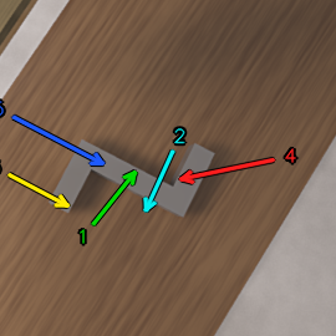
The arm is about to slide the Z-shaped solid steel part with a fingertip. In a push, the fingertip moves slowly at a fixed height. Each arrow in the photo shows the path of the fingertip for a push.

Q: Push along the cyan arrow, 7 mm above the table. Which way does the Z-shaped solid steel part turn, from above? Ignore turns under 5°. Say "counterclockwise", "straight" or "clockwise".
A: clockwise

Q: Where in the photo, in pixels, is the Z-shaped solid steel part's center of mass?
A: [130, 178]

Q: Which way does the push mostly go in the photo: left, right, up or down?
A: down

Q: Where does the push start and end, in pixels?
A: From [172, 151] to [146, 209]
